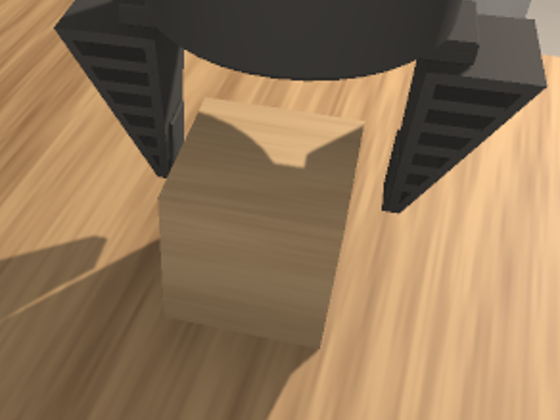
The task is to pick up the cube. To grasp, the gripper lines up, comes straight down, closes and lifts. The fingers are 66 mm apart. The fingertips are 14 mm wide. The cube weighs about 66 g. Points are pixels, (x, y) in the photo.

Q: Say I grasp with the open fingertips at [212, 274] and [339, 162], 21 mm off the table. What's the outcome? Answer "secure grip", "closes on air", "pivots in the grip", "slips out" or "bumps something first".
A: bumps something first
